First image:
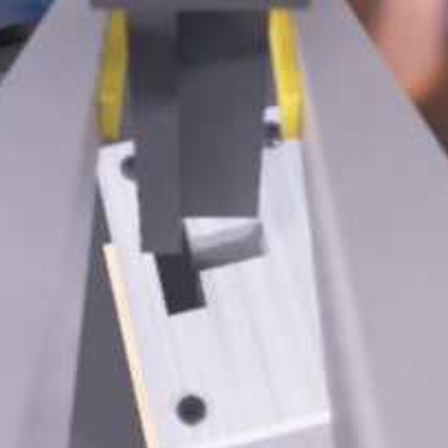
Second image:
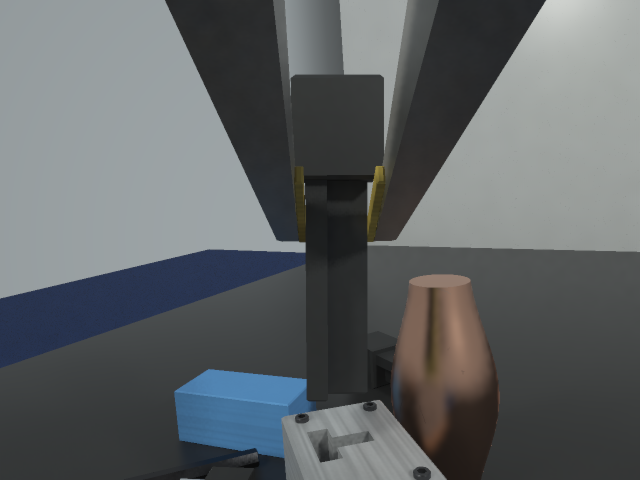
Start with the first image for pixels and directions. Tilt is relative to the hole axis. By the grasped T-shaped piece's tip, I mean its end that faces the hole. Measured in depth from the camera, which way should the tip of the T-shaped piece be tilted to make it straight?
Away from the camera
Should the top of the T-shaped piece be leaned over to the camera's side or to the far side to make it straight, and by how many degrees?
To the camera's side, 3 degrees.
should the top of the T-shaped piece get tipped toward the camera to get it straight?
yes
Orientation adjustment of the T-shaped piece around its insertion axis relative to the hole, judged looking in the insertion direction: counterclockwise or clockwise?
counterclockwise
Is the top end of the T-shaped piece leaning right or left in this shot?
Right.
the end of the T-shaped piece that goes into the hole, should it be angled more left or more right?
right
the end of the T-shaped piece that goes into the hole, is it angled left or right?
left
